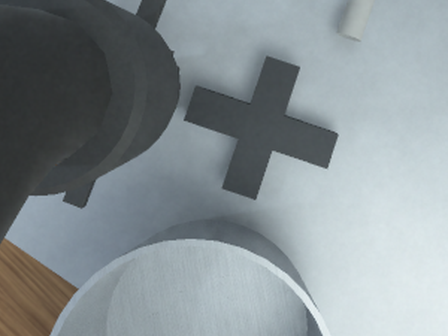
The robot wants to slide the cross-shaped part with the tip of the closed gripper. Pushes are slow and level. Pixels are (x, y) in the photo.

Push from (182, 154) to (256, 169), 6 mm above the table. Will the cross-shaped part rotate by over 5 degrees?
Yes
